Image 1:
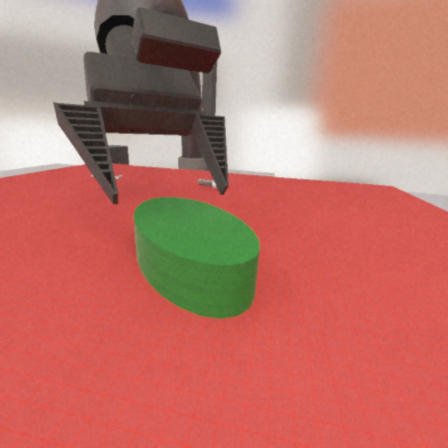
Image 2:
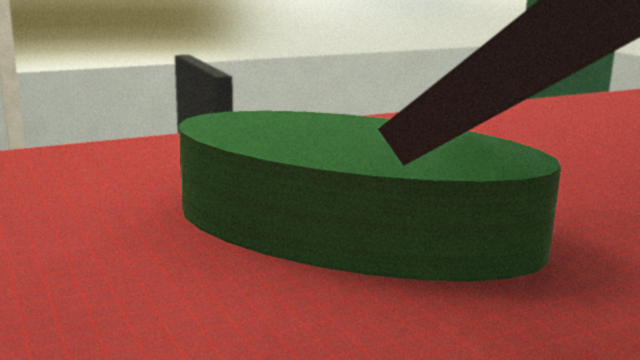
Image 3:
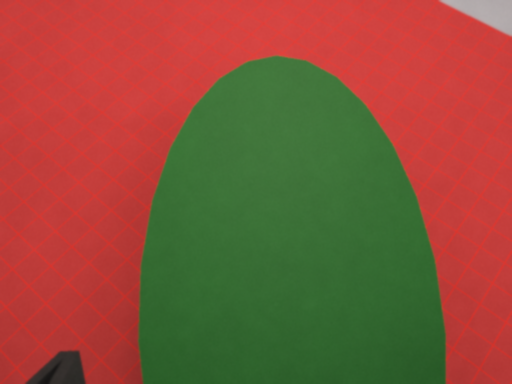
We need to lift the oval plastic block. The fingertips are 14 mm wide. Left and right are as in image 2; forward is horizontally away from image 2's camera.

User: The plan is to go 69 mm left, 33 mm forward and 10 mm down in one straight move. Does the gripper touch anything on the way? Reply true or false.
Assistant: false
